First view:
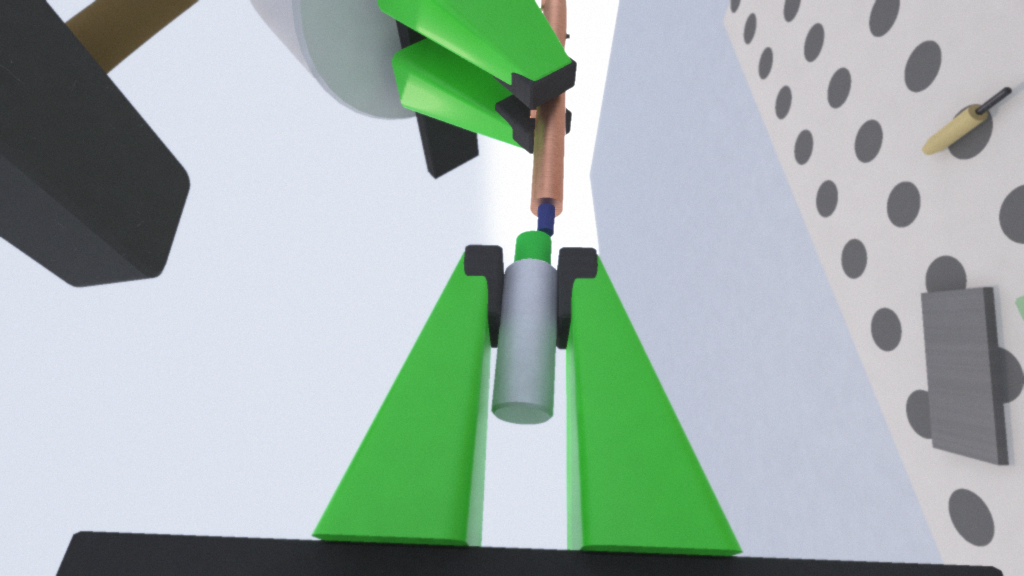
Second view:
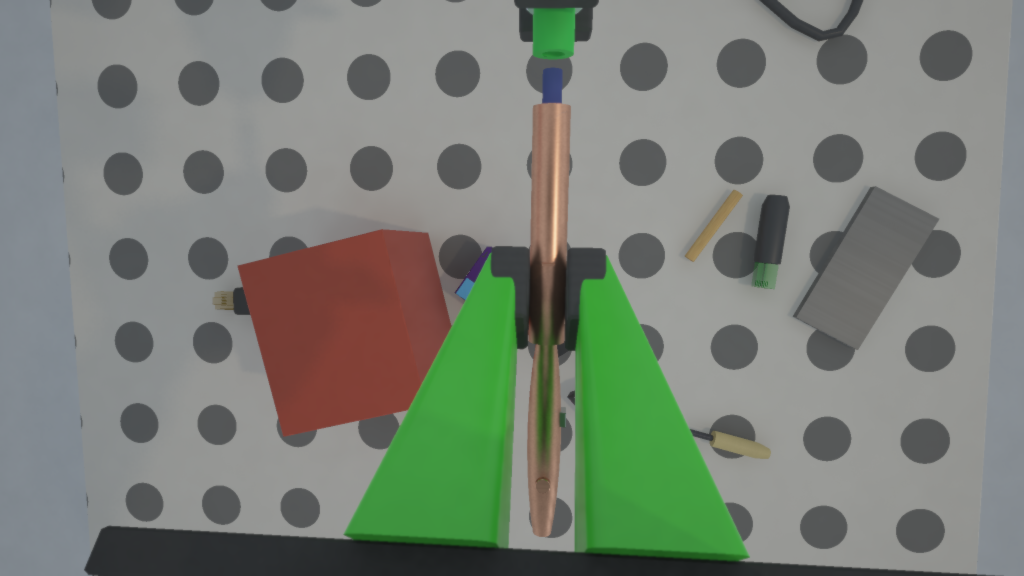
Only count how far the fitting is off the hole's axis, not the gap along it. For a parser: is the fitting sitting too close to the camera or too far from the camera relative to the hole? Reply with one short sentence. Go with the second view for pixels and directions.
It is too far from the camera.

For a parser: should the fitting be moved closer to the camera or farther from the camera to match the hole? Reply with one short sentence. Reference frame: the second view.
It should be moved closer to the camera.
